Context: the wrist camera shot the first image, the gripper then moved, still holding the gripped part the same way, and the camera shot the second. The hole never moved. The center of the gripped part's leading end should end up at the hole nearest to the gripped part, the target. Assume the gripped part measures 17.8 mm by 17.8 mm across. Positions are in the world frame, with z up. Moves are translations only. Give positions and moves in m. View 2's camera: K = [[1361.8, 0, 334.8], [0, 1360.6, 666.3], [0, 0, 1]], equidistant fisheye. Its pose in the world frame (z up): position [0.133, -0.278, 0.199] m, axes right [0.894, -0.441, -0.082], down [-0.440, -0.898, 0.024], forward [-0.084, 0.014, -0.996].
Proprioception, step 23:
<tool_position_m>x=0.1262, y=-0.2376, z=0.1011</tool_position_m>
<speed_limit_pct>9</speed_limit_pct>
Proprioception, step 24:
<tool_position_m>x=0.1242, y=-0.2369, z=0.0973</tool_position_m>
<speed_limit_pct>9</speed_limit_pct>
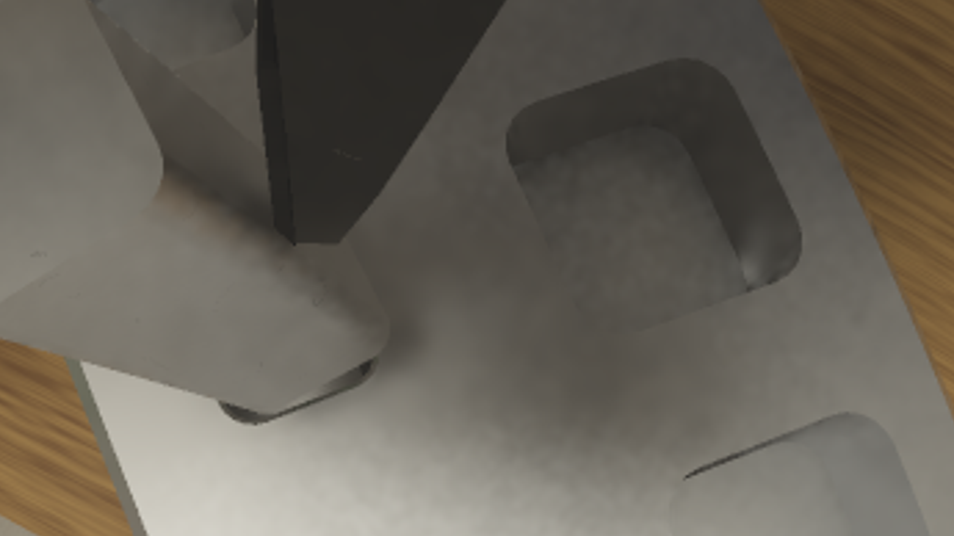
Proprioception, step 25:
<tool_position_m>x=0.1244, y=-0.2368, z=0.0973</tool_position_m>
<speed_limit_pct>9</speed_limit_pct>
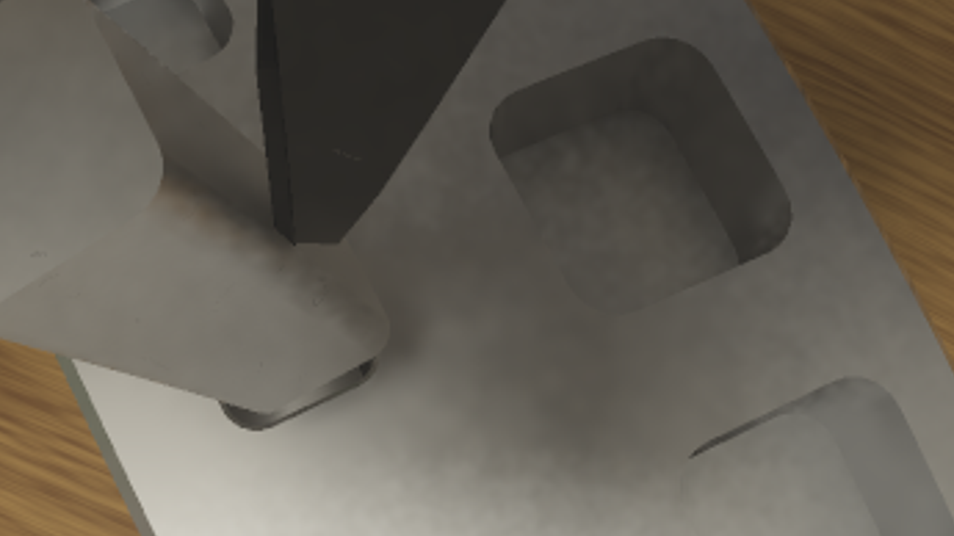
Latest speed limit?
9%

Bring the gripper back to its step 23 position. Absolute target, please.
x=0.1262, y=-0.2376, z=0.1011

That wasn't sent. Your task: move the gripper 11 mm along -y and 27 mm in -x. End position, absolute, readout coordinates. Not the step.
x=0.0974, y=-0.2478, z=0.0973
